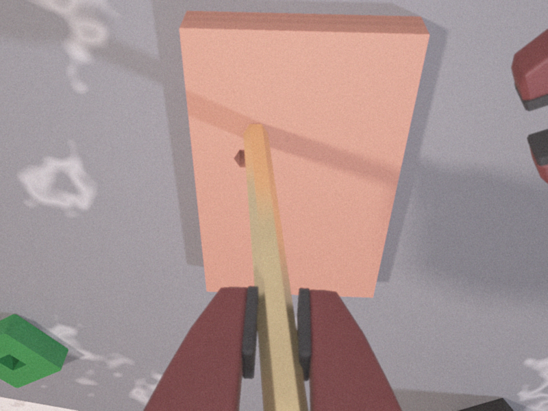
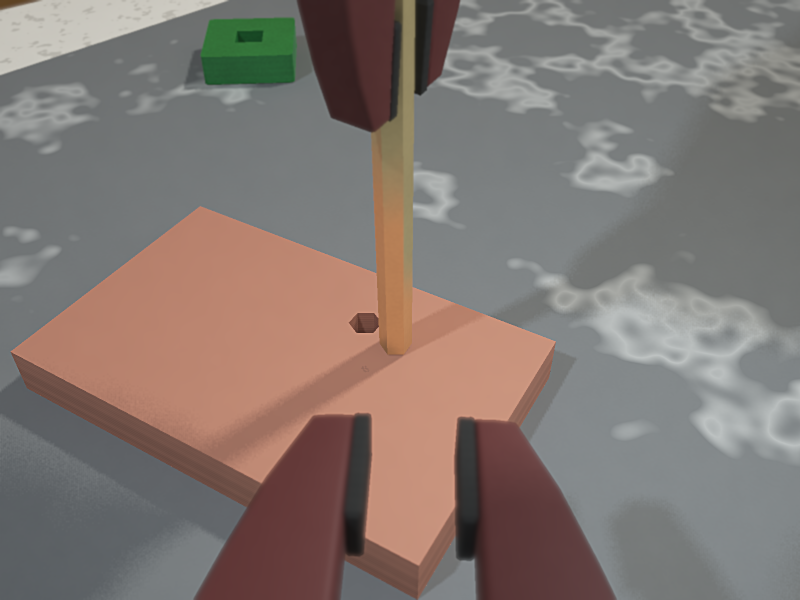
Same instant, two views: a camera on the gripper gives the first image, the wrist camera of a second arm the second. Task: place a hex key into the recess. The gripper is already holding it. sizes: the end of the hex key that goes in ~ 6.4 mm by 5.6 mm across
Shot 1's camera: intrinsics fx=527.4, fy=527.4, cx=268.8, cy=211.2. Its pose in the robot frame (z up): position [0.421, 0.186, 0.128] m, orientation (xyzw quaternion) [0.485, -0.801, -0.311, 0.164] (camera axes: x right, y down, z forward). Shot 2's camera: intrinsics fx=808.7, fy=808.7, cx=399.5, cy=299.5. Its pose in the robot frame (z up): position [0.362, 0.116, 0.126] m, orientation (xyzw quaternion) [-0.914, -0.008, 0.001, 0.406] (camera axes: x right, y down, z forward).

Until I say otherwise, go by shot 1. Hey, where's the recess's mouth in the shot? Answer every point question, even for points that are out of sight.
(246, 158)
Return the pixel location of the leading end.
(255, 132)
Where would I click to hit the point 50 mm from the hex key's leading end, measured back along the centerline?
(270, 266)
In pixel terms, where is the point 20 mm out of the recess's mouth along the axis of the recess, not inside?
(240, 206)
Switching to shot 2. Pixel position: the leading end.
(395, 344)
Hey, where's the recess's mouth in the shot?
(365, 322)
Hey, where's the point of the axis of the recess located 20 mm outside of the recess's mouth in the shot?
(362, 246)
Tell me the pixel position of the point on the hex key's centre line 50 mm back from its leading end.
(392, 142)
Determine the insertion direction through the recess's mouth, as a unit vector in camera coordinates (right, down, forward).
[-0.01, 0.74, 0.67]
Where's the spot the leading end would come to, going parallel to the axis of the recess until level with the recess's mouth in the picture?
(395, 346)
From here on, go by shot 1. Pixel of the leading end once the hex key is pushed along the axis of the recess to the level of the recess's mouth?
(255, 131)
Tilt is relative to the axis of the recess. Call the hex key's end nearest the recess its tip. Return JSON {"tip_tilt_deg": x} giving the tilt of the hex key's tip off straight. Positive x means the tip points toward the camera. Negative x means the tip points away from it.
{"tip_tilt_deg": -4}
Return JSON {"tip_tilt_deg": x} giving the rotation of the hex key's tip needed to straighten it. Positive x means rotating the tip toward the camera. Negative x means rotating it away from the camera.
{"tip_tilt_deg": 4}
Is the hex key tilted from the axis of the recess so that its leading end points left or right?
left
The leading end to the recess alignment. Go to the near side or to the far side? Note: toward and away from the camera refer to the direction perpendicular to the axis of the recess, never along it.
far side
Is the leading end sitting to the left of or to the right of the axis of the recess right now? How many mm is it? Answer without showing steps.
right, 1.7 mm
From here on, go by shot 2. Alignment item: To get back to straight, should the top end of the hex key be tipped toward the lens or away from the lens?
The top end should be tipped 7° away from the lens.
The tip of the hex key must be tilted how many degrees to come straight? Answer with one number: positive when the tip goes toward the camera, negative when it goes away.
+7°
